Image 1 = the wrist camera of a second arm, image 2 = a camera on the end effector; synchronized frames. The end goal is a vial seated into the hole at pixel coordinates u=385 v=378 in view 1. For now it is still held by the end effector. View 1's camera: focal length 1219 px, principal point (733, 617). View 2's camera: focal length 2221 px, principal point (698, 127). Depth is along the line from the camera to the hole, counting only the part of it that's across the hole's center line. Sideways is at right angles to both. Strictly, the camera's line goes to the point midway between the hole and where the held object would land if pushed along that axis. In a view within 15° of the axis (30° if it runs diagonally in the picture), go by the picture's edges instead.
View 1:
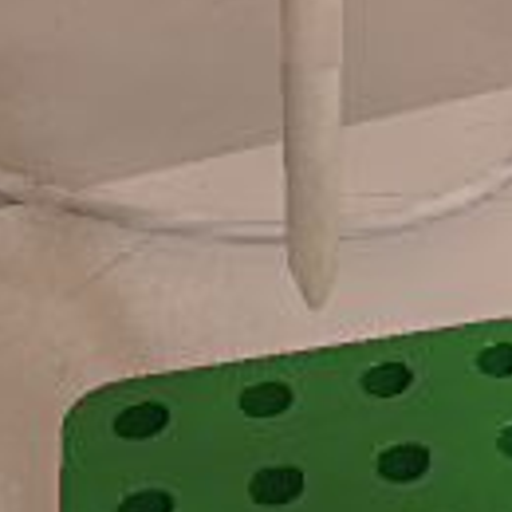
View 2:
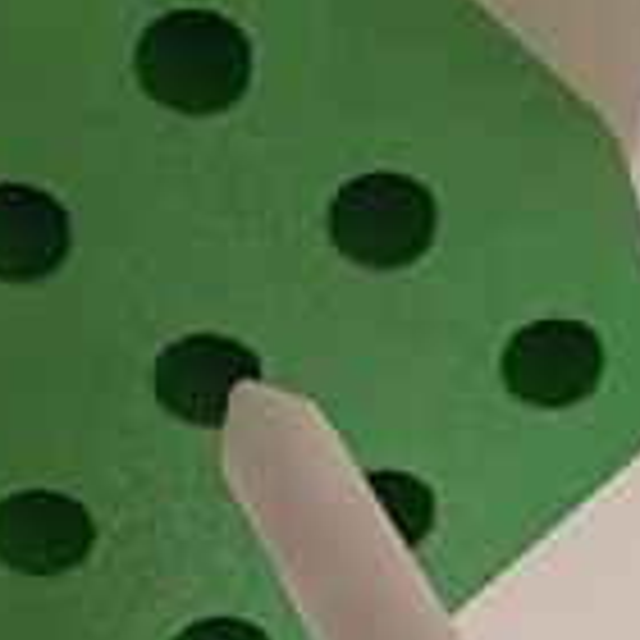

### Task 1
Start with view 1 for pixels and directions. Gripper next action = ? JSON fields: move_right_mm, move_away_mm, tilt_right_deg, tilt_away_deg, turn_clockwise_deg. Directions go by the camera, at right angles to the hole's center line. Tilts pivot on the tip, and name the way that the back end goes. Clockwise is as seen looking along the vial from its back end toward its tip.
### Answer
{"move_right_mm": 9.5, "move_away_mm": 9.2, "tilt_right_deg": -14, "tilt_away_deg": -10, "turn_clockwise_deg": 0}
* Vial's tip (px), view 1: (314, 308)
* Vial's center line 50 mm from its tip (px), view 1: (311, 21)
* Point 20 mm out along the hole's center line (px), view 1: (366, 302)
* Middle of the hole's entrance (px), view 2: (382, 221)
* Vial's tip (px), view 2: (244, 391)
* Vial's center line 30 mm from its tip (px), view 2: (367, 604)
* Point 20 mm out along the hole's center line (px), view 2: (395, 328)
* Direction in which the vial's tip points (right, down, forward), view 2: [-0.46, -0.43, 0.78]
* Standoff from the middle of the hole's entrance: 28 mm
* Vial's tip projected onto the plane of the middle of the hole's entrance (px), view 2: (243, 231)
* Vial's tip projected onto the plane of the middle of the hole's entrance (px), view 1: (347, 417)

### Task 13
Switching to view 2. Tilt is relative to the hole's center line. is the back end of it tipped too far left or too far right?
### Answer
right

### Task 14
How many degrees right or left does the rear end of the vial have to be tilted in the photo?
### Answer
17° left.
